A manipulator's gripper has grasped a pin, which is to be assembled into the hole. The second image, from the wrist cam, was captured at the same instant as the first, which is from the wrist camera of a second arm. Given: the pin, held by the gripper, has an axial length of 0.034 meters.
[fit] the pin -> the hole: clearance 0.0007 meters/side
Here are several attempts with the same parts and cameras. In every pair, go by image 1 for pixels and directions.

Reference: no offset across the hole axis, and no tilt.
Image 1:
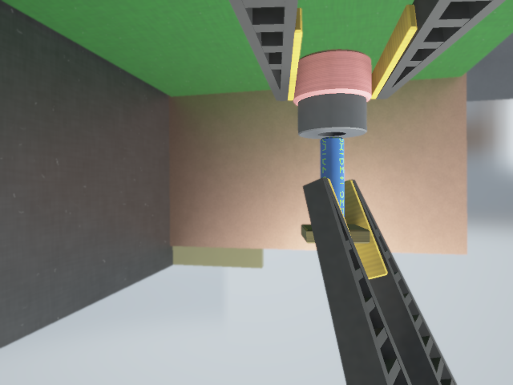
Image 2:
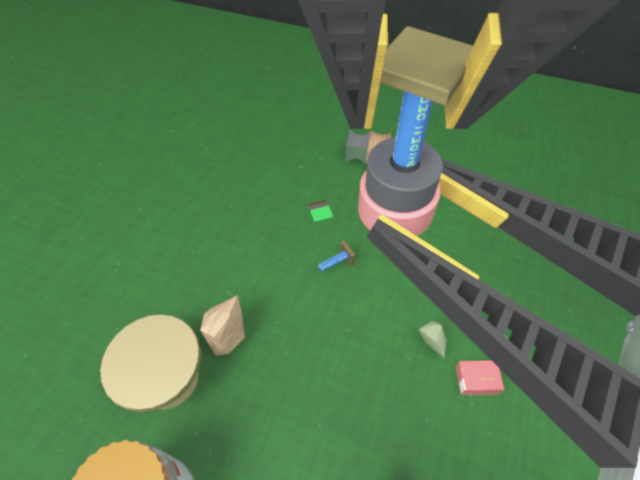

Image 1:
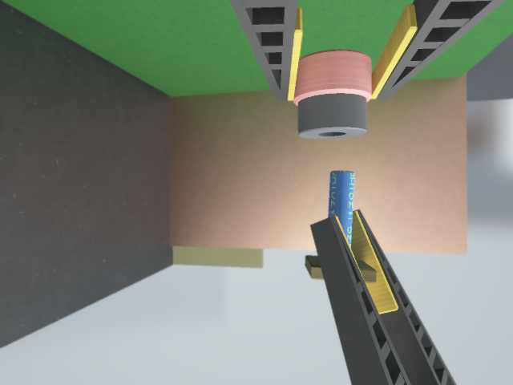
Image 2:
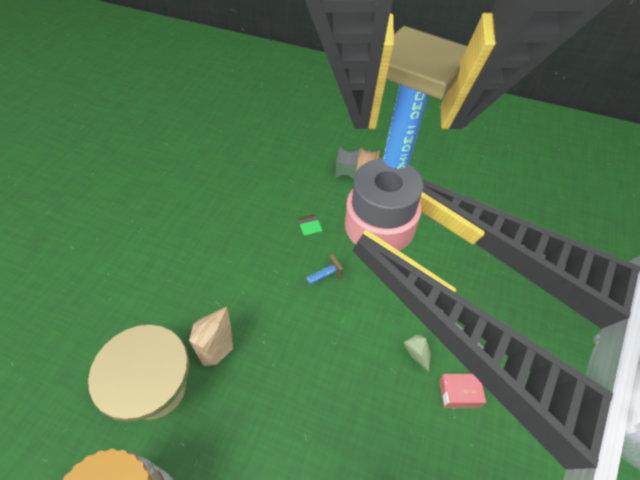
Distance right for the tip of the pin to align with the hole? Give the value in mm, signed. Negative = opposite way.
-3
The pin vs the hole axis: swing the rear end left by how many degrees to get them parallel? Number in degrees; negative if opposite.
-3.2

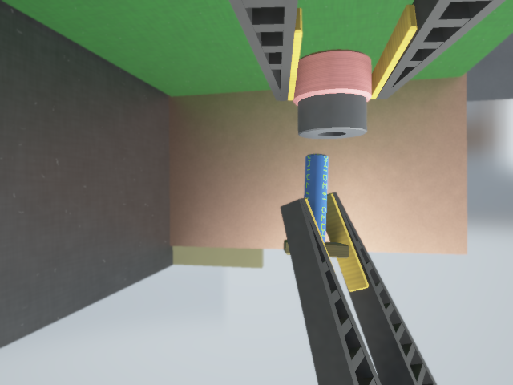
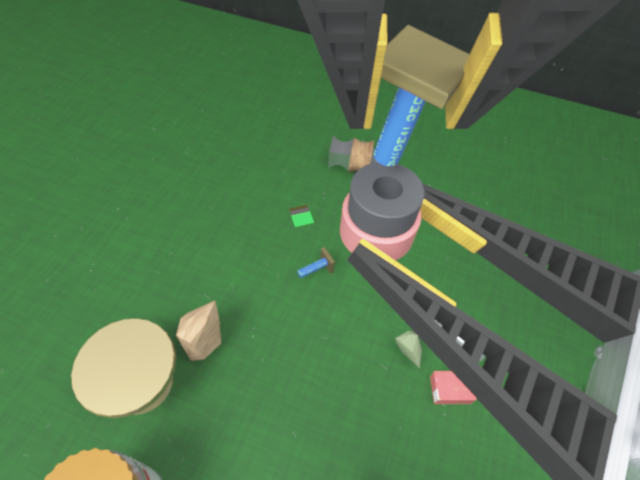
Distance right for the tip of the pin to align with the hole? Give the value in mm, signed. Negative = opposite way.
+5
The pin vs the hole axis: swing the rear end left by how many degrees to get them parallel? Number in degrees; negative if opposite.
-2.4

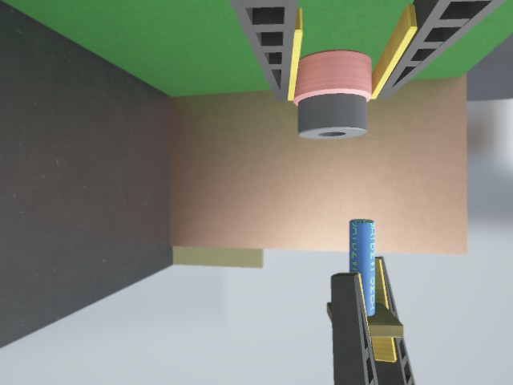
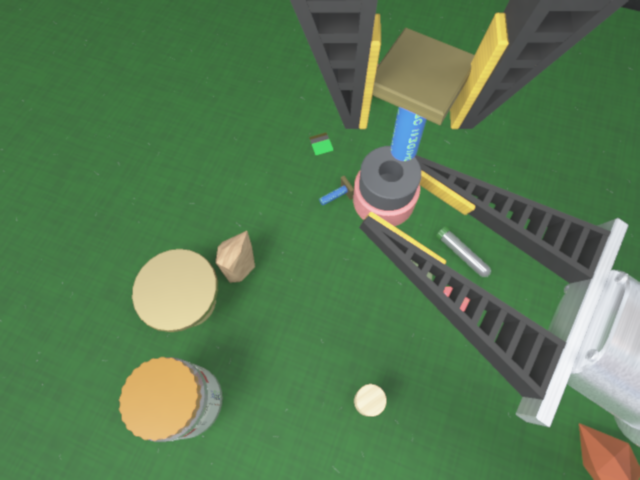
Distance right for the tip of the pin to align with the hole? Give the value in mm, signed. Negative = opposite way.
-9
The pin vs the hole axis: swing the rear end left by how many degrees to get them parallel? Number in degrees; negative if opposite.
-0.4

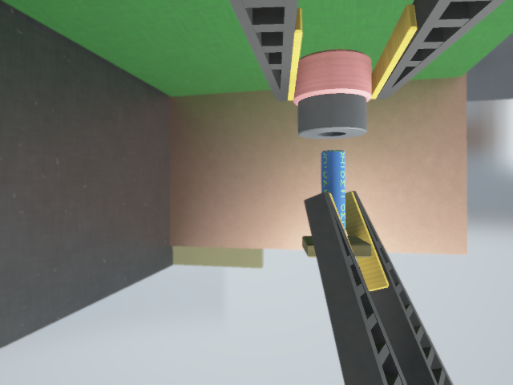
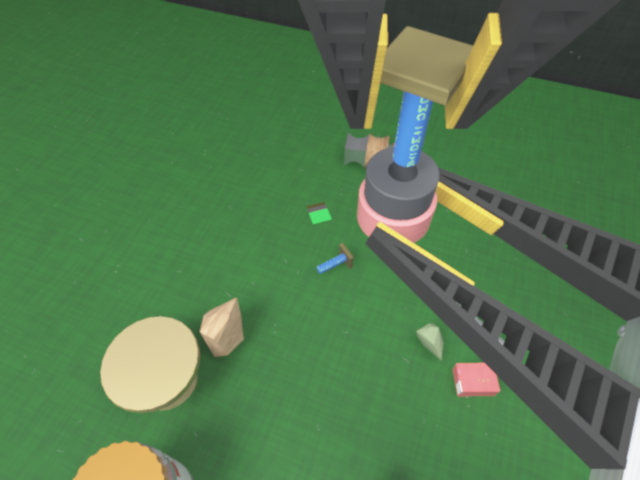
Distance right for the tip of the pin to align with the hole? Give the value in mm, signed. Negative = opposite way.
0
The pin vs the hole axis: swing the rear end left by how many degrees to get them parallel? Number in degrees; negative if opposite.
+0.2

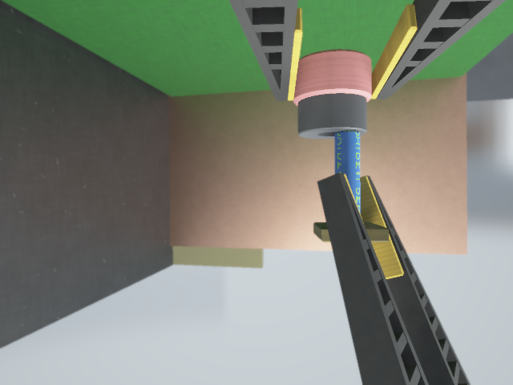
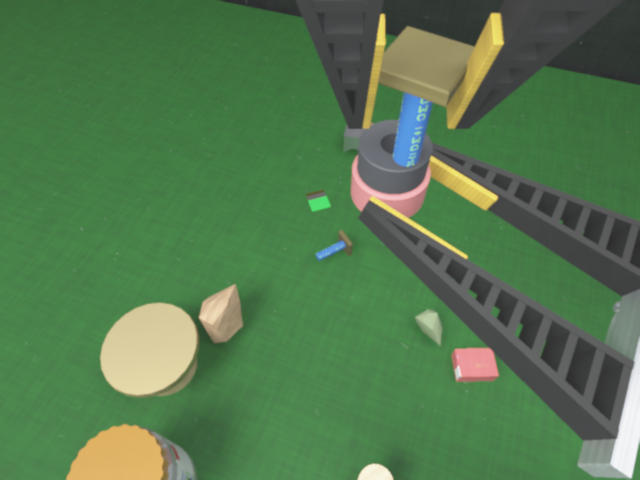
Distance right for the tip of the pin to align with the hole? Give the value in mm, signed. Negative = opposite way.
-5
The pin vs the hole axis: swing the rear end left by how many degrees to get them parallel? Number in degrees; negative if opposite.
0.0
